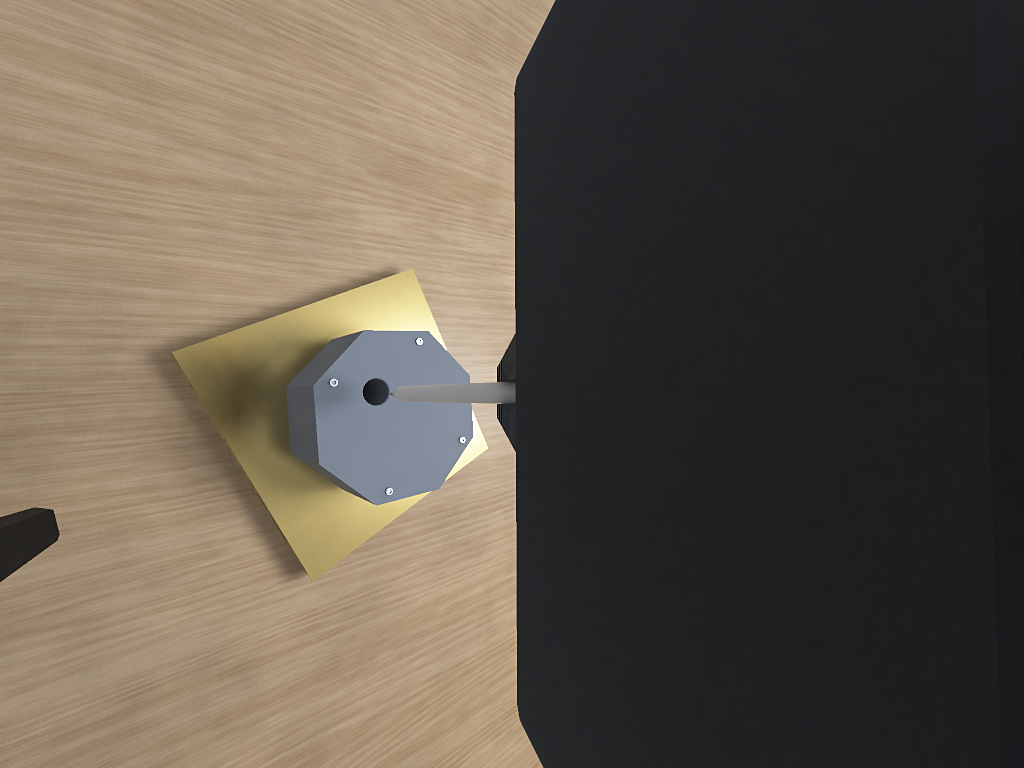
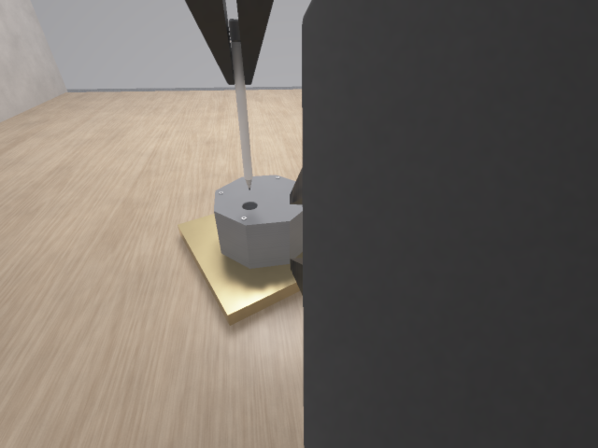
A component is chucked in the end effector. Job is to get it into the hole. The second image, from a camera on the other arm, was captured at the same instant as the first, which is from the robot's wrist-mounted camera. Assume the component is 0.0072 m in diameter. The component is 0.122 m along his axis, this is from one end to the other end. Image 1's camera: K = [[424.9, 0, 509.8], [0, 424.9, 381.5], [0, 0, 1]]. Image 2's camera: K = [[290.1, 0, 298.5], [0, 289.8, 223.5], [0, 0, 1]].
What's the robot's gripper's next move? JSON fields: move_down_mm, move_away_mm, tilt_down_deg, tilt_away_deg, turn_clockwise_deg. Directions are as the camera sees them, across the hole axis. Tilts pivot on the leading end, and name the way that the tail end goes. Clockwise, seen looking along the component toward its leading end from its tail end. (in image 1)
{"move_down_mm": -1.0, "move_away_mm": -0.5, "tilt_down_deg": 0, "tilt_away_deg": 0, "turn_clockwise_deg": 0}
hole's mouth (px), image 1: (376, 391)
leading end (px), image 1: (390, 393)
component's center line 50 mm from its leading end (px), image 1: (447, 393)
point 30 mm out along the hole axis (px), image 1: (404, 391)
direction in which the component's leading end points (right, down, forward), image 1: [-0.66, 0.03, 0.75]
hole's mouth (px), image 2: (249, 205)
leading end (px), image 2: (249, 190)
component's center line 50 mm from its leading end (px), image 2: (244, 132)
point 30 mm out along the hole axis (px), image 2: (247, 175)
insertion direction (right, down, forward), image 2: [-0.02, 0.81, 0.58]
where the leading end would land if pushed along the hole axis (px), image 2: (250, 205)
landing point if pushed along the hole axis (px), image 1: (377, 393)
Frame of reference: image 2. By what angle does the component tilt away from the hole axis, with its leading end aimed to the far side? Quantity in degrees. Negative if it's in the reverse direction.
0
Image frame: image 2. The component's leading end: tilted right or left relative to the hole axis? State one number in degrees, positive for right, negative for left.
0
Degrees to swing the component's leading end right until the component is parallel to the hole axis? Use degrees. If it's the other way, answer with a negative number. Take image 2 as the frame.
0
